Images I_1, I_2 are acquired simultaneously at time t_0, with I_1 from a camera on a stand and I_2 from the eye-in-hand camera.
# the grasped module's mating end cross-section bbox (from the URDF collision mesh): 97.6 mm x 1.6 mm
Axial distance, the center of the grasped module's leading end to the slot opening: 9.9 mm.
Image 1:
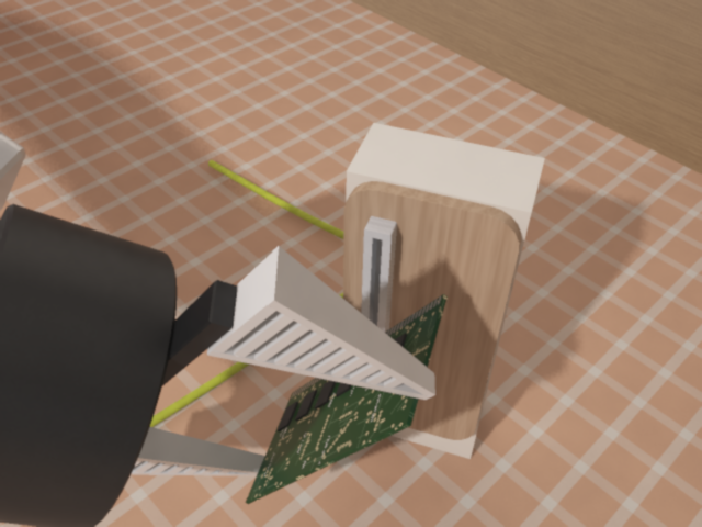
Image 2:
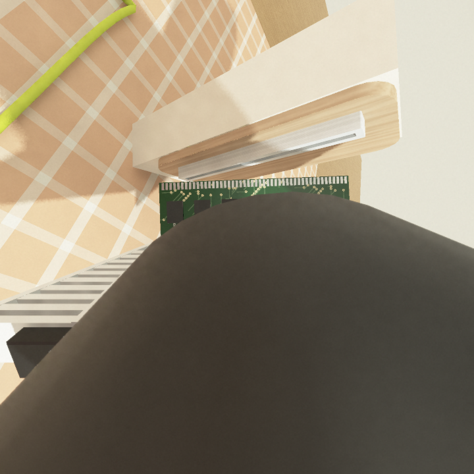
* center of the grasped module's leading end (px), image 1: (360, 350)
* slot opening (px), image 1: (372, 333)
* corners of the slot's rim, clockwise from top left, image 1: (372, 239), (382, 241), (372, 407), (364, 405)
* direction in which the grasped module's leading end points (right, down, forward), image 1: [0.28, -0.68, 0.68]
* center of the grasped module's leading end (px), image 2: (253, 179)
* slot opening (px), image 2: (252, 161)
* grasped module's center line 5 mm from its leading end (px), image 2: (253, 189)
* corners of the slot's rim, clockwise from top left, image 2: (185, 178), (352, 133), (354, 136), (189, 179)
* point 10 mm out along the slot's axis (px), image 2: (252, 180)
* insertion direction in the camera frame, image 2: [-0.02, -1.00, 0.05]
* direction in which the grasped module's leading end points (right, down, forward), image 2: [-0.04, -1.00, 0.02]
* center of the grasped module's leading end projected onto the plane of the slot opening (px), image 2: (253, 160)
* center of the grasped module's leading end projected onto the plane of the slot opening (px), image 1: (368, 330)

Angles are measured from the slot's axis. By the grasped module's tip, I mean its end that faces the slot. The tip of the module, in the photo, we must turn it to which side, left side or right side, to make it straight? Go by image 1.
right

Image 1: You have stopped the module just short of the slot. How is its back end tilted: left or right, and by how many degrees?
Right, 2°

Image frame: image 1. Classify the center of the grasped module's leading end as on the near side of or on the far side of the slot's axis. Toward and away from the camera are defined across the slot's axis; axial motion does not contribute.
near side

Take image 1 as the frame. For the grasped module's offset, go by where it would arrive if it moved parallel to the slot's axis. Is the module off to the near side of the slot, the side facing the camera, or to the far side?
near

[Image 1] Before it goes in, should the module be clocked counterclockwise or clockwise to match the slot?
counterclockwise

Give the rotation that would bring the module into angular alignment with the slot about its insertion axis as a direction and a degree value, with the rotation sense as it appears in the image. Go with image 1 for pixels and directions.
anticlockwise 35 deg

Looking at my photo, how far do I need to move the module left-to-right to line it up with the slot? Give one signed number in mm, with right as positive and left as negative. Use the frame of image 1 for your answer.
+2 mm

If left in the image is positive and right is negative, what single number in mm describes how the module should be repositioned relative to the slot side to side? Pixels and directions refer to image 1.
-2 mm

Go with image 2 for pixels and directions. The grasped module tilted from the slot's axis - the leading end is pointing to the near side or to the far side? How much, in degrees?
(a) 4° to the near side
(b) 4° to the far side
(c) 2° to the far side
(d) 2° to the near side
d

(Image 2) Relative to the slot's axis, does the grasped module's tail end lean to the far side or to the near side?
far side

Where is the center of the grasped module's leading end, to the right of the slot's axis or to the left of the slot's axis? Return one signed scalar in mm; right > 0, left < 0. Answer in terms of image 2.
0
